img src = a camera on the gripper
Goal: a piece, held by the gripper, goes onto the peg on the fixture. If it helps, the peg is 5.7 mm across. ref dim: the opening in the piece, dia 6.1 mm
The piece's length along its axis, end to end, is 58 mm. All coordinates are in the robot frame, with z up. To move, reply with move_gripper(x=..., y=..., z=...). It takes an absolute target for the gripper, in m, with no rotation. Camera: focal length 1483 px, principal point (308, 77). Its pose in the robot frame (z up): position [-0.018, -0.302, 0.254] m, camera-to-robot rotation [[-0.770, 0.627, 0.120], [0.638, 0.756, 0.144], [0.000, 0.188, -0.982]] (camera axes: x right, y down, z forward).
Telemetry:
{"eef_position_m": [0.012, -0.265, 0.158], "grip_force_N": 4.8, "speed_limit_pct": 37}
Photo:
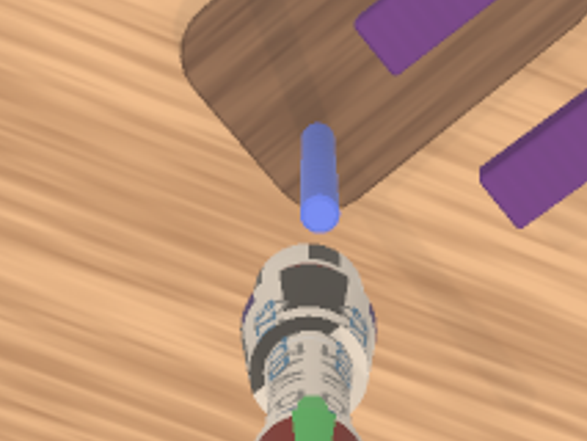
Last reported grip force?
4.8 N
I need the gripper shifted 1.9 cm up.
move_gripper(x=0.012, y=-0.265, z=0.177)
